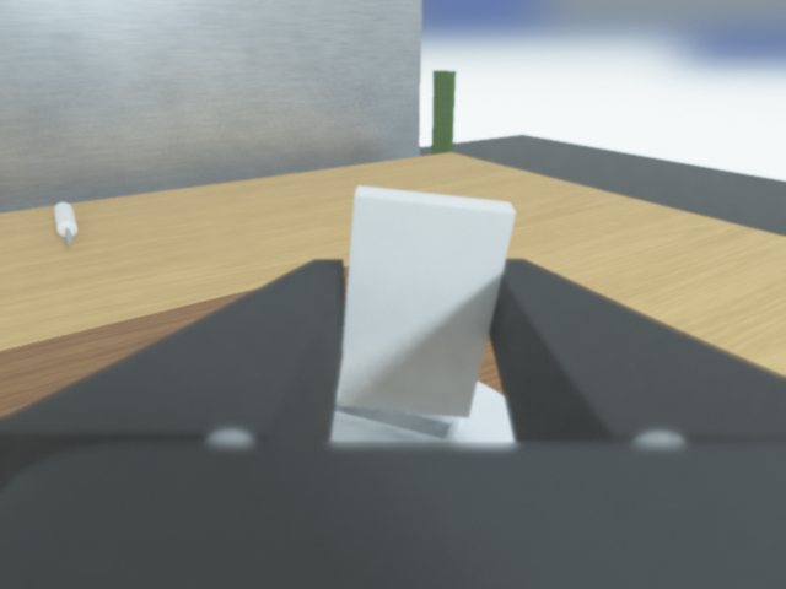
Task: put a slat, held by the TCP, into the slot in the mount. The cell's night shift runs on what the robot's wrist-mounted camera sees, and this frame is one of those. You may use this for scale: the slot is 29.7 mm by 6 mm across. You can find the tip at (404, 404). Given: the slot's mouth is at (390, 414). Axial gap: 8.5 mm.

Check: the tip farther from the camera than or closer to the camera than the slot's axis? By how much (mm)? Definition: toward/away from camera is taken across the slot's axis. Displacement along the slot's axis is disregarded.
7.2 mm closer
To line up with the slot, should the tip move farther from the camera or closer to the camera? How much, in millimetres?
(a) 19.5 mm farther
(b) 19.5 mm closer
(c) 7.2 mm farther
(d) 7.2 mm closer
c
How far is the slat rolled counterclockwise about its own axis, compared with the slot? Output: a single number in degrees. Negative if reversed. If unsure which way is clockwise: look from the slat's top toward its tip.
+21
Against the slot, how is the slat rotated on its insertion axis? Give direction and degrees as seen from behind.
Anticlockwise 21°
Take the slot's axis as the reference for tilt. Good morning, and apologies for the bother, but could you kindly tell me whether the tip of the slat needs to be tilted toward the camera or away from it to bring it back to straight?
Toward
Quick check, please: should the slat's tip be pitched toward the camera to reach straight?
Yes
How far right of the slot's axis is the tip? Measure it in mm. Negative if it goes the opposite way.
+3.3
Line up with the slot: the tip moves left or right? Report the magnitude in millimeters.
3.3 mm left
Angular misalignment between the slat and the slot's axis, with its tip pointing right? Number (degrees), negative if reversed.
-7
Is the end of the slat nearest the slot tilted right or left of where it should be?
left
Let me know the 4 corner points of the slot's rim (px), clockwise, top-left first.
(342, 395), (451, 421), (444, 437), (331, 408)
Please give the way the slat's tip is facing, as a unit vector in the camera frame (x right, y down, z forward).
[-0.10, 0.88, 0.47]
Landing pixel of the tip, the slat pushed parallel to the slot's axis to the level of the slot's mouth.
(404, 434)
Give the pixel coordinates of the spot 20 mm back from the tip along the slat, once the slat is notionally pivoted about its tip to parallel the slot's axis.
(403, 327)
